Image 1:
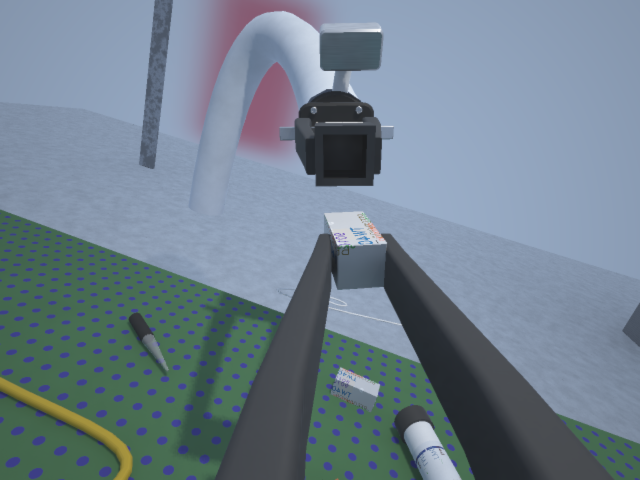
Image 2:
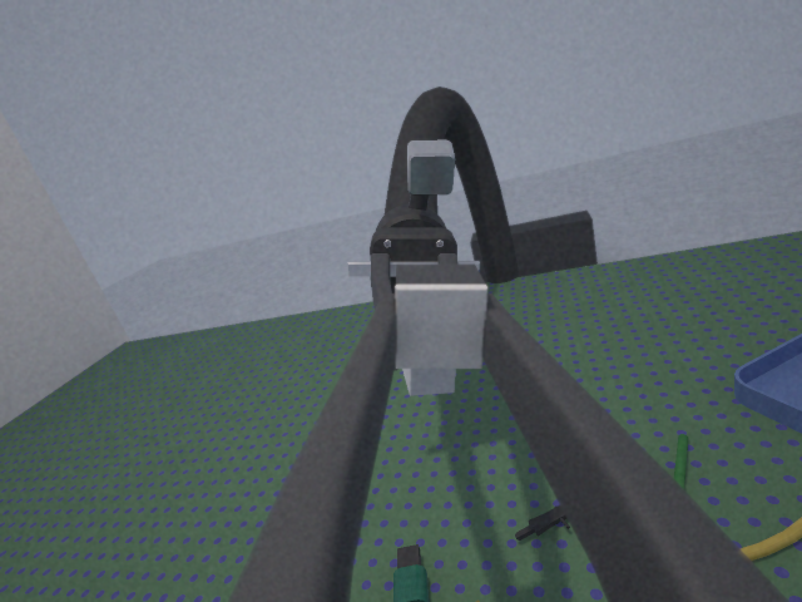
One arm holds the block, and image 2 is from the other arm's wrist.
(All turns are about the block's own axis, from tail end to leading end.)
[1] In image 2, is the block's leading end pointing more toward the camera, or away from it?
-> toward
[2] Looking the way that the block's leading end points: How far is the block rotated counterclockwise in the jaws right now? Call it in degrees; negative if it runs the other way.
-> 0
